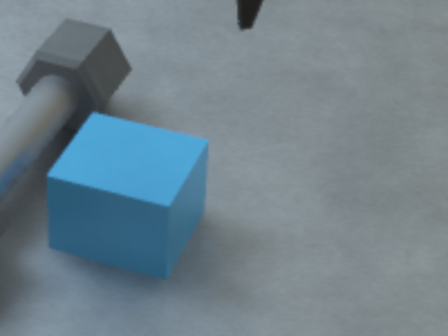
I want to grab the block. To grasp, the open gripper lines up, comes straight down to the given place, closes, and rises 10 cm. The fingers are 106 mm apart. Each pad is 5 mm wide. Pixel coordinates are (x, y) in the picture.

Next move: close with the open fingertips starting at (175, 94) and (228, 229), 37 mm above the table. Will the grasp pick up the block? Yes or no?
No
